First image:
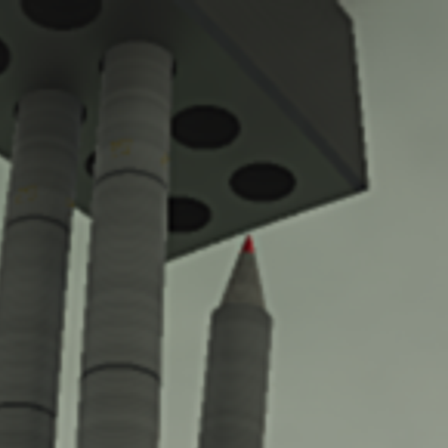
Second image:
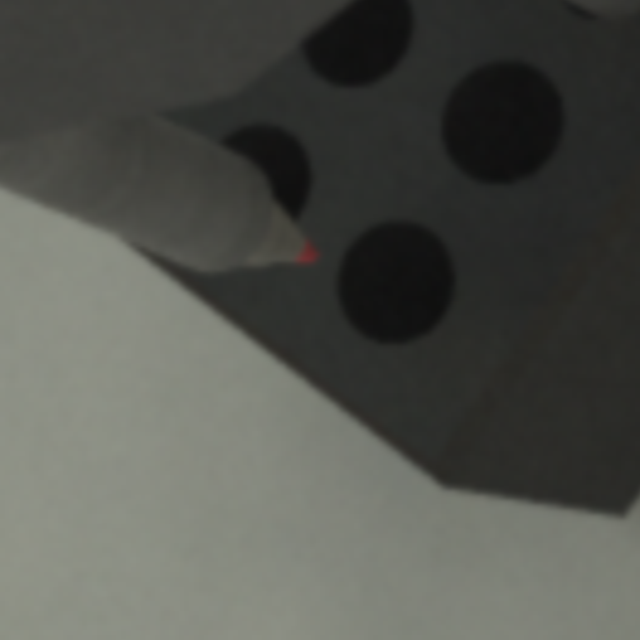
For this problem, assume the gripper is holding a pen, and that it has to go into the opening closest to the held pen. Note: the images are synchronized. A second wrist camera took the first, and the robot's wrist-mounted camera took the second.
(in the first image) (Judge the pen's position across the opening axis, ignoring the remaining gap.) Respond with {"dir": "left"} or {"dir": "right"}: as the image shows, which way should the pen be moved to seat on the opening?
{"dir": "right"}
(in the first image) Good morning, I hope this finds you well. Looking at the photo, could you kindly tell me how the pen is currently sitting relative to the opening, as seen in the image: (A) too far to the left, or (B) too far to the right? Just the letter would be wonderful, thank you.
A
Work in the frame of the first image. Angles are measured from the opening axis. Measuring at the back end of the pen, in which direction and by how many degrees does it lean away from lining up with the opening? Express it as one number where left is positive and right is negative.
+4°
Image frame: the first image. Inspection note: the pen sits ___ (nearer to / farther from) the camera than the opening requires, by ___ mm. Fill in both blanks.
Farther from, 3 mm
